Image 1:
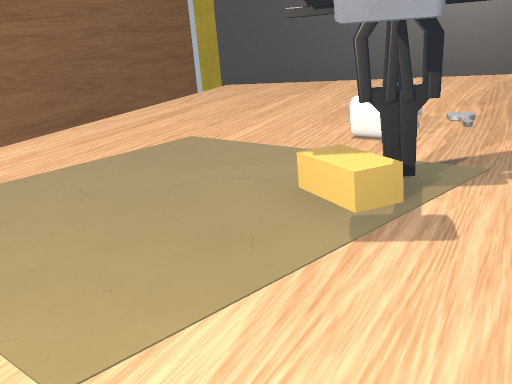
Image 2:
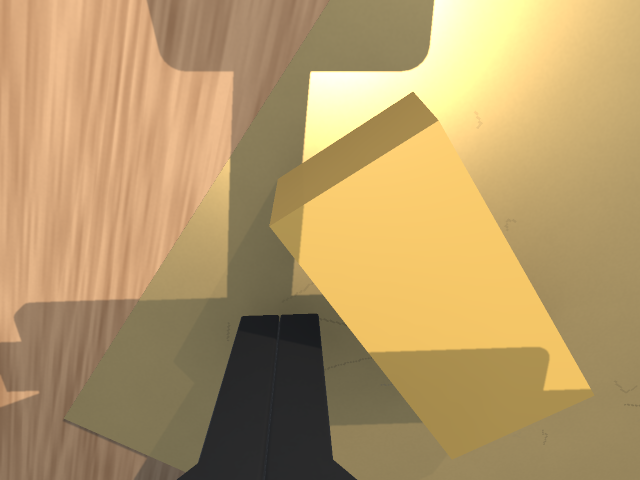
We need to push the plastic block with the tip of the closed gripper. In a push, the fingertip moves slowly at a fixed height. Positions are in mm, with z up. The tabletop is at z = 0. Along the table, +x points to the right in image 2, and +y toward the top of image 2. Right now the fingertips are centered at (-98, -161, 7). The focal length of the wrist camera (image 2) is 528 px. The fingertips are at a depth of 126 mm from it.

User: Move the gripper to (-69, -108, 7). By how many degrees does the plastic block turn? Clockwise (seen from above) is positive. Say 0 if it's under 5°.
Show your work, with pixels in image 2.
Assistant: The push goes from (282, 354) to (421, 138).
In image 2, it goes mostly up.
The center of mass is at (433, 285). Projected to the push's height, it's at (429, 273).
The push's line passes left of the center of mass.
Pushing up, left of the center of mass, turns it clockwise.
Answer: 46
